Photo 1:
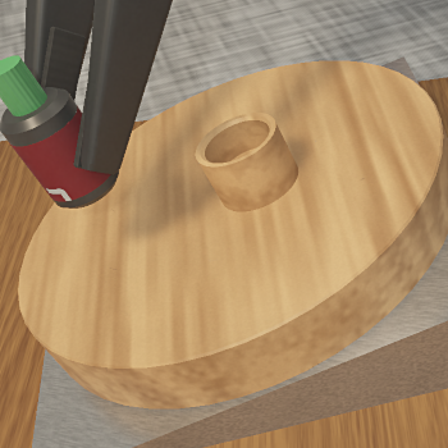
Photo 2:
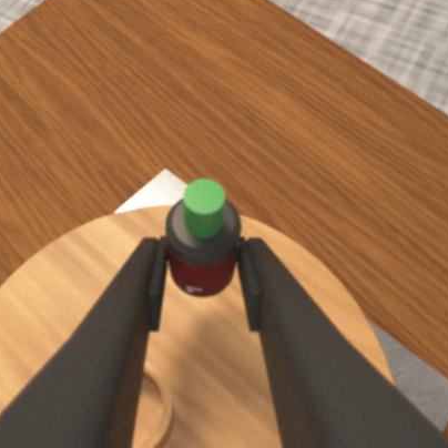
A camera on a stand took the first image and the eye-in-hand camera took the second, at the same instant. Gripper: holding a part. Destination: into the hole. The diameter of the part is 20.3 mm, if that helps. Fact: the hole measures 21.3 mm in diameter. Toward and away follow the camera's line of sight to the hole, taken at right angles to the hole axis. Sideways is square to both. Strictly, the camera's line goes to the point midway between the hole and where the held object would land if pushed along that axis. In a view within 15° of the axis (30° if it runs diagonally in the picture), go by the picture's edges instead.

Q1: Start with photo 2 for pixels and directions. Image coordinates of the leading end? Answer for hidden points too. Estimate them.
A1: (202, 268)
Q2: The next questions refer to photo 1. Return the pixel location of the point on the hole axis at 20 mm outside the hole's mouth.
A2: (205, 83)
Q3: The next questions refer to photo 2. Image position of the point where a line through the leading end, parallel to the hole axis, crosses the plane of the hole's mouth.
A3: (201, 278)
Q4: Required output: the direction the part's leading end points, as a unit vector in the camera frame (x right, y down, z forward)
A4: [-0.01, 0.57, 0.82]
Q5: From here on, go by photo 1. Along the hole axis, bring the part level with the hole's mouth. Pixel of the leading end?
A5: (104, 208)
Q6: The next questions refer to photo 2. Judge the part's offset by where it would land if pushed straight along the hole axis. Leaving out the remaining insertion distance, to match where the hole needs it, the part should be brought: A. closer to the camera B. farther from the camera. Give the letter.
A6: A
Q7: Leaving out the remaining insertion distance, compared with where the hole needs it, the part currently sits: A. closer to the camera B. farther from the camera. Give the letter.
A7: B
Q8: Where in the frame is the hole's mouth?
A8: (124, 405)
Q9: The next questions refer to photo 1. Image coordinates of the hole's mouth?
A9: (235, 138)
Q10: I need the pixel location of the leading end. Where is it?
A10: (90, 189)
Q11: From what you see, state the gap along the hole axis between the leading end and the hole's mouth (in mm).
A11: 7 mm
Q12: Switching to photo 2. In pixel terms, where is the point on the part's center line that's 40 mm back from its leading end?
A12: (204, 200)
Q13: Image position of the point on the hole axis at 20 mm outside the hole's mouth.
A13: (115, 390)
